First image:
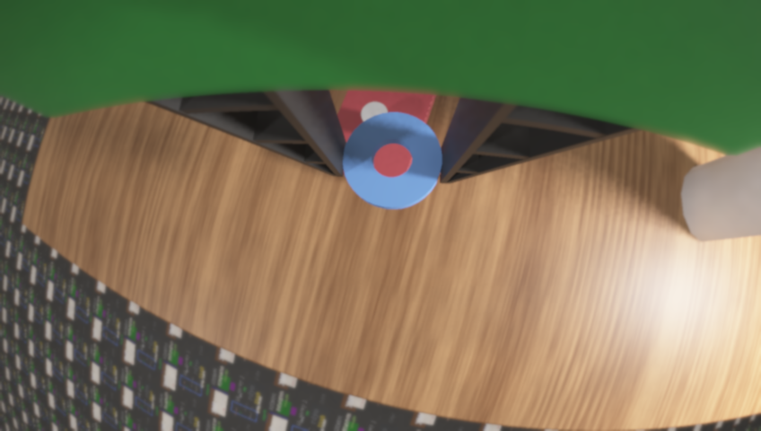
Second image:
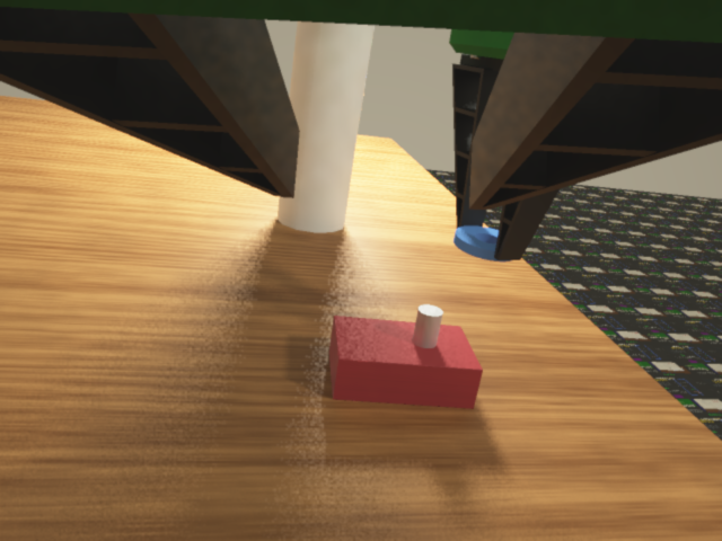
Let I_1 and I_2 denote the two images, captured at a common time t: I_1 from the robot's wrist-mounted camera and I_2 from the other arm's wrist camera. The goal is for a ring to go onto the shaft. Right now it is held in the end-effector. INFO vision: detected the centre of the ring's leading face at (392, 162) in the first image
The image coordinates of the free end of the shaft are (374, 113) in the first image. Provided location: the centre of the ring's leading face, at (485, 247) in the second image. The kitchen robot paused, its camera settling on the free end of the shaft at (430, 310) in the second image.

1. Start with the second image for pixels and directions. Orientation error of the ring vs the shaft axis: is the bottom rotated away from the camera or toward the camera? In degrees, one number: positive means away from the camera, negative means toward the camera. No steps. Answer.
+2.4
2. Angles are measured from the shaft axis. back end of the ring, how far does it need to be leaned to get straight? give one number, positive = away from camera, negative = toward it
+2.4°
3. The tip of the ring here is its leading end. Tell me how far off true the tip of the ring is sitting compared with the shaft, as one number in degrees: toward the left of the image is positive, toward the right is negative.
1.8°
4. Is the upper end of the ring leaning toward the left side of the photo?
No
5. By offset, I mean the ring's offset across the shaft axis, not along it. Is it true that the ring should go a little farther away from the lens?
No
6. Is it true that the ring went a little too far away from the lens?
Yes
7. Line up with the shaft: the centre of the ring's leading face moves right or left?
left
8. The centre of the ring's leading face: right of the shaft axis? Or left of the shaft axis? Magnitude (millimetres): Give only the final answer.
right, 22.0 mm
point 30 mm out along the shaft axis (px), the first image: (369, 84)
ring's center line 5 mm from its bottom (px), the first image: (391, 158)
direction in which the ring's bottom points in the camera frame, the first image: [0.11, 0.12, 0.99]
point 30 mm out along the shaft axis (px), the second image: (440, 258)
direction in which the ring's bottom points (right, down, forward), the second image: [-0.16, 0.90, 0.41]
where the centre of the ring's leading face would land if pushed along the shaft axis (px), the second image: (474, 298)
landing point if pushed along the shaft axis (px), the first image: (394, 180)
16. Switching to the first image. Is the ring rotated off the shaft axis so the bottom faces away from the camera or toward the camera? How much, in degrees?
toward, 0.4 degrees
